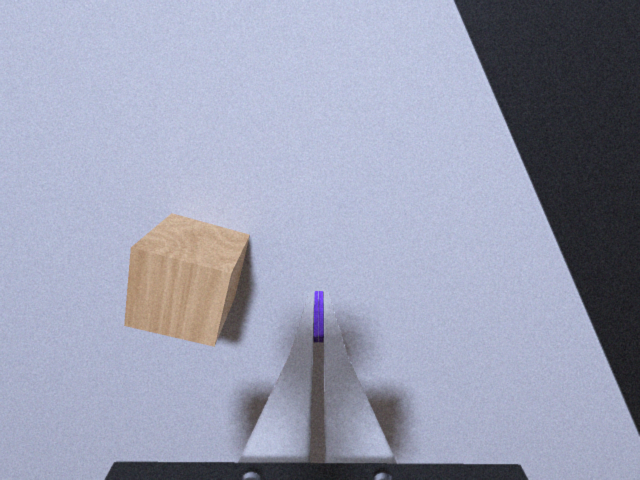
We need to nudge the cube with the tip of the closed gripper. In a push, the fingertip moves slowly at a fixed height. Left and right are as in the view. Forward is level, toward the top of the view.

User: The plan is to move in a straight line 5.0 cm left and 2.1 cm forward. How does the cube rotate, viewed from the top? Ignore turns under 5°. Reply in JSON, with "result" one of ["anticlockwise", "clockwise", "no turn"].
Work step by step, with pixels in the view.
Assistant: The push goes from [318, 293] to [223, 259].
In the view, it goes mostly left.
The center of mass is at [192, 276]. Projected to the push's height, it's at [189, 280].
The push's line passes above the center of mass.
Pushing left, above the center of mass, turns it counterclockwise.
Answer: {"result": "anticlockwise"}
